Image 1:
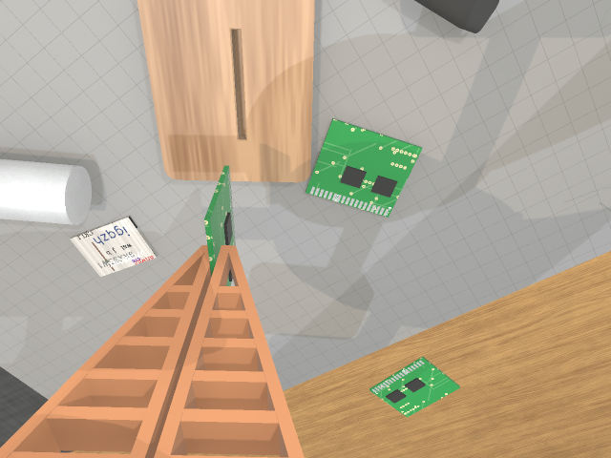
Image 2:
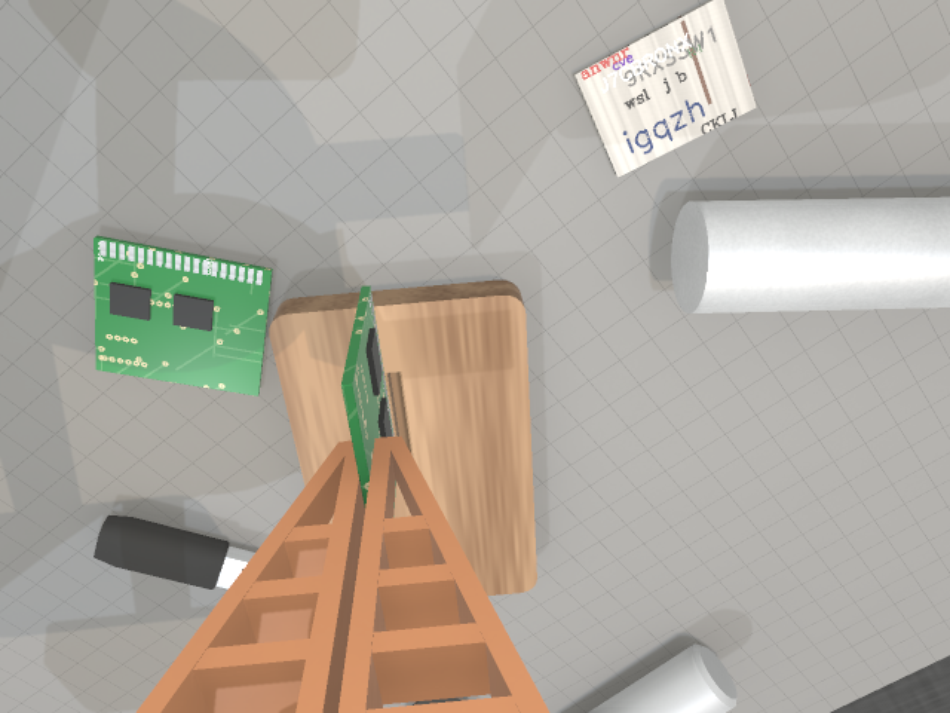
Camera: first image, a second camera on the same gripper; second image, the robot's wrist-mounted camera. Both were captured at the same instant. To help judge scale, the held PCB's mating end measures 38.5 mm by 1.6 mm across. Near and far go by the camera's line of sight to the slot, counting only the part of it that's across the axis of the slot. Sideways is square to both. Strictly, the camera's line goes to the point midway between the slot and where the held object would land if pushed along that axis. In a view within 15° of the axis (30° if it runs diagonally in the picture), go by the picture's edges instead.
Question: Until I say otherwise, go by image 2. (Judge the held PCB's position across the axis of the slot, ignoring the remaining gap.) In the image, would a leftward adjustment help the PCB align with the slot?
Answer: No
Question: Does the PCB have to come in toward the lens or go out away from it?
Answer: out
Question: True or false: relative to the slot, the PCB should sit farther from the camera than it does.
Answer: True
